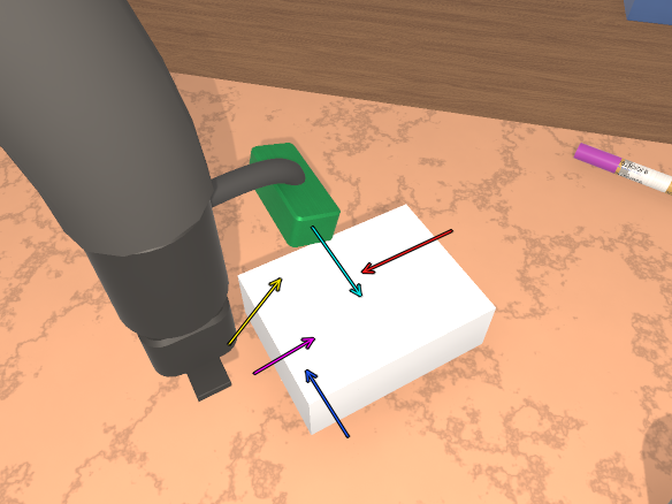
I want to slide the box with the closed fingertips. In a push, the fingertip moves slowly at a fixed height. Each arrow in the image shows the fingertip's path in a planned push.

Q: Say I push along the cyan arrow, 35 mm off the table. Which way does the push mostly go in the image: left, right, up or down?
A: down

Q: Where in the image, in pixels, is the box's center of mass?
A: (362, 310)

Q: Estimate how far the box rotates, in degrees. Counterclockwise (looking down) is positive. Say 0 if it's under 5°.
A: 0
